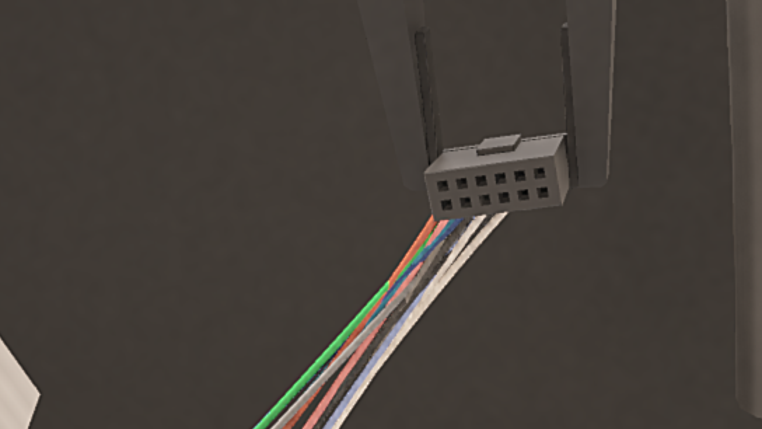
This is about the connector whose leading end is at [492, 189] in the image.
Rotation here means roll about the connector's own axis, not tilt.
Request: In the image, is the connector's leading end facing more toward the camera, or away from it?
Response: toward
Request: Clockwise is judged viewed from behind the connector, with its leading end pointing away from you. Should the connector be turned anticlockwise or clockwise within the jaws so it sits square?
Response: anticlockwise
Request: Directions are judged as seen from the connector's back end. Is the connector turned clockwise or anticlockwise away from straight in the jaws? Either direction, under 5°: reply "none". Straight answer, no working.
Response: clockwise
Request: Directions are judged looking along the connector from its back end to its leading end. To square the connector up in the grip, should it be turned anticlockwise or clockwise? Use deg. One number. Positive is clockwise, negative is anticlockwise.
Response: -6.5
